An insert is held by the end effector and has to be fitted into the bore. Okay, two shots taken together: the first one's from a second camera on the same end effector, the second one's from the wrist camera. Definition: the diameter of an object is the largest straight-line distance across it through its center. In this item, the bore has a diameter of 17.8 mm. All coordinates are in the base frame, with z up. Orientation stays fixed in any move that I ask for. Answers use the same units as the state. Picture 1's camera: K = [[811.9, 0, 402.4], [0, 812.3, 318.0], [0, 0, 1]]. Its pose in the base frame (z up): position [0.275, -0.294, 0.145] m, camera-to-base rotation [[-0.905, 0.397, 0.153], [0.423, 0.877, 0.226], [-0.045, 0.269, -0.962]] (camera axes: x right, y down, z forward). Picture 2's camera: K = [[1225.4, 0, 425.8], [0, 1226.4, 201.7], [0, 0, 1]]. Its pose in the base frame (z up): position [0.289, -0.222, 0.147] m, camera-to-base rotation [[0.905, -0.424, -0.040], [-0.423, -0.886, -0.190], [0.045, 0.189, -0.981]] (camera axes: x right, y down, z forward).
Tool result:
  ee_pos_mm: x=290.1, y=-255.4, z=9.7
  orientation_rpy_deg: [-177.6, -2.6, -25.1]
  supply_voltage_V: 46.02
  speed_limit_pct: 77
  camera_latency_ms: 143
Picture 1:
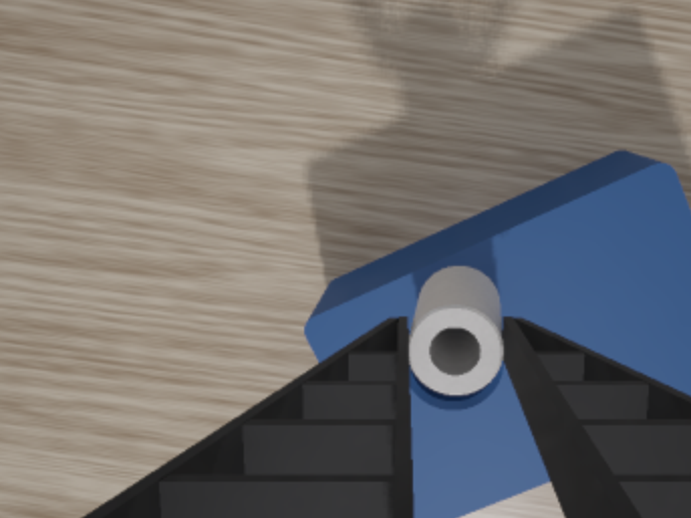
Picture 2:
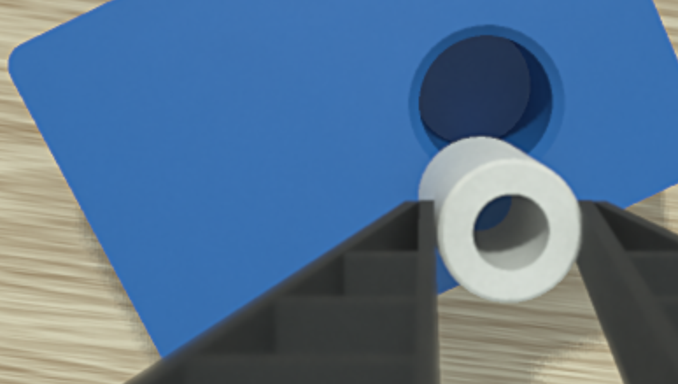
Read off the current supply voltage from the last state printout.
46.02 V
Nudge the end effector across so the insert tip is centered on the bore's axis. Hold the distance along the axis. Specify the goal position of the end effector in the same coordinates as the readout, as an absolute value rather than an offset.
x=296.2, y=-244.6, z=9.7
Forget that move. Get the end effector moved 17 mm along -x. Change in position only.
x=-17.0, y=0.0, z=0.0
